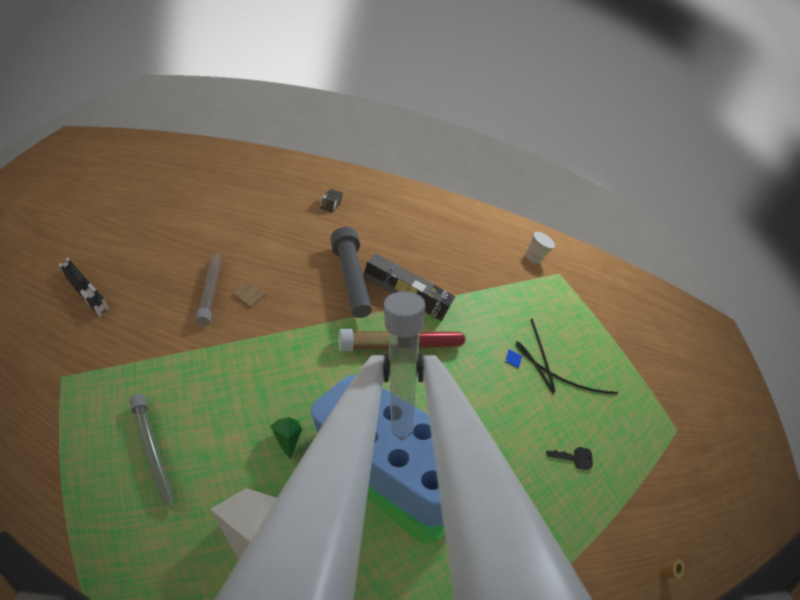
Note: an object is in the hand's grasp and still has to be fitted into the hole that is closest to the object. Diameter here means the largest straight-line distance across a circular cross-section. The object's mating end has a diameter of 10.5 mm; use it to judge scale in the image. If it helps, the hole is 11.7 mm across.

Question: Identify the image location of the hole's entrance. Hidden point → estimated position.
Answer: (398, 458)

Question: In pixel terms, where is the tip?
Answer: (402, 438)

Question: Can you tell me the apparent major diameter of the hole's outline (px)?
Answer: 22 px

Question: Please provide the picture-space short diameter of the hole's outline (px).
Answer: 18 px

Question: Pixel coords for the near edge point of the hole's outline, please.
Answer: (398, 467)

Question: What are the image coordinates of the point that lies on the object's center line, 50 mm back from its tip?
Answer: (403, 372)

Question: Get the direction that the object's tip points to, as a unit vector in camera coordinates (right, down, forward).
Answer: [-0.01, 0.80, 0.60]

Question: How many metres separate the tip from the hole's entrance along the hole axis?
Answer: 0.0176 m

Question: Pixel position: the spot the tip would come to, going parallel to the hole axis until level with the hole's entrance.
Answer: (402, 455)

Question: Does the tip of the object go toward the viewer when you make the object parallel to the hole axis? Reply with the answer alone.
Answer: yes

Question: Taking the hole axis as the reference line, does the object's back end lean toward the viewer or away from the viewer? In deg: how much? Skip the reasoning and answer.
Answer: toward, 2.0°

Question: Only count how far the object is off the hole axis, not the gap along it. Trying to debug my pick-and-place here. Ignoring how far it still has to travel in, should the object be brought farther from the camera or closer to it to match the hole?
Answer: Closer

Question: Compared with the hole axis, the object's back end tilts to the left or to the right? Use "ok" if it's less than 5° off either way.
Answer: ok
